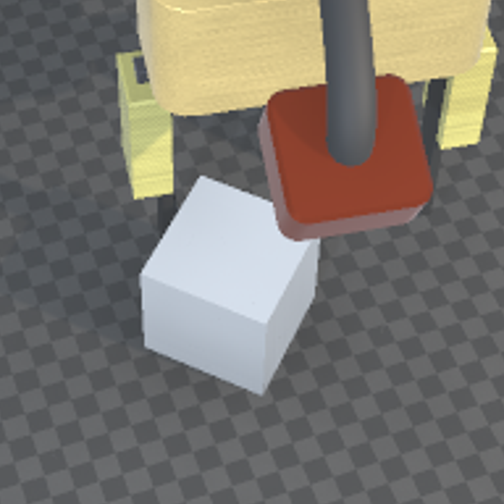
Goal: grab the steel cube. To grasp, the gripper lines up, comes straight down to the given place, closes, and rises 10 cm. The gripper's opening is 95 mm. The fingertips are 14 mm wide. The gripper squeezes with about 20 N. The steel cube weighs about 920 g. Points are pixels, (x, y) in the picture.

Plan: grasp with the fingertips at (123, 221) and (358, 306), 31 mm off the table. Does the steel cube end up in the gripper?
Yes
